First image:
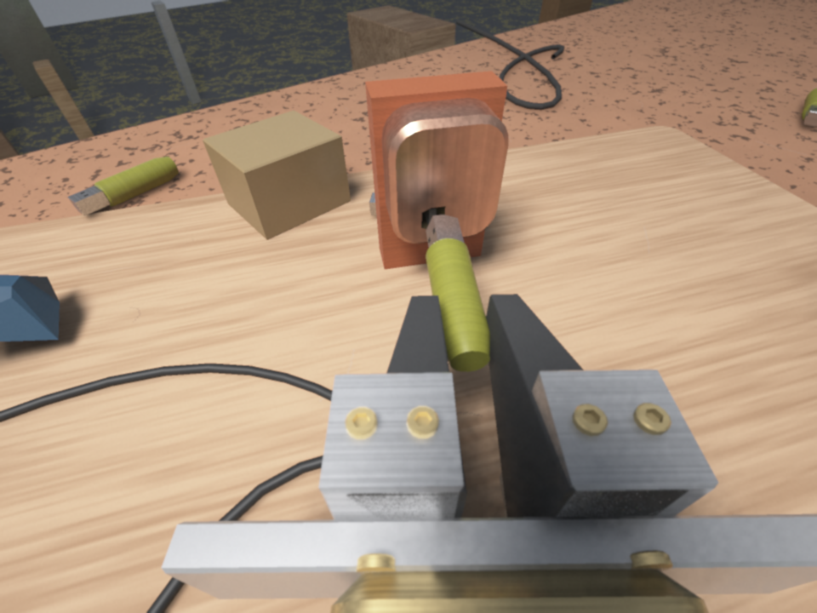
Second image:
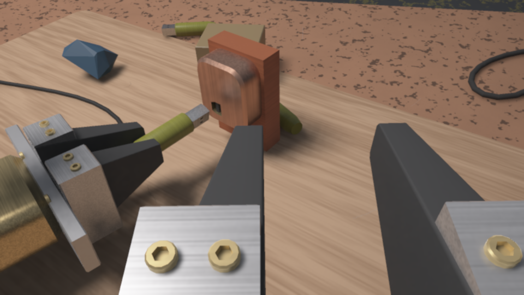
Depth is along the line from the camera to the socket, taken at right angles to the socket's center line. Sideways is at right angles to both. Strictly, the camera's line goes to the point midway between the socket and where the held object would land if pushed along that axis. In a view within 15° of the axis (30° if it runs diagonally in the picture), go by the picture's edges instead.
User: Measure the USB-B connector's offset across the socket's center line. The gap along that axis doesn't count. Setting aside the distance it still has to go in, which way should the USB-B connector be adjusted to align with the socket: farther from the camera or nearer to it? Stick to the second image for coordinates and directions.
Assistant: Farther

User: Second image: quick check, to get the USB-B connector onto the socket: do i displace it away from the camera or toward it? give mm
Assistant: away from the camera, 2 mm

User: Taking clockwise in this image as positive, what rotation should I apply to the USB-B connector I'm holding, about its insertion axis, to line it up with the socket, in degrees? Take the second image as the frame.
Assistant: -20°

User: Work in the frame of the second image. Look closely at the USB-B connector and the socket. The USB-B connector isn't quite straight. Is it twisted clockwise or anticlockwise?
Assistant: clockwise

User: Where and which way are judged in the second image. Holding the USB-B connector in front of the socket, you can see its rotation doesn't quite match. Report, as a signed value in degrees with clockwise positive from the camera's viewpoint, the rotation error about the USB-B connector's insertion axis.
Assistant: +20 degrees

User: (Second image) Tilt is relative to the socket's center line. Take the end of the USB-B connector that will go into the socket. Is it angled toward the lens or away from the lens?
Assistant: Toward the lens

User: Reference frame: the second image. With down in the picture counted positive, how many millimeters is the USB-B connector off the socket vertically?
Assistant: -2 mm

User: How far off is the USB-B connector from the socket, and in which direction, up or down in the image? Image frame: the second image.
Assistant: 2 mm up
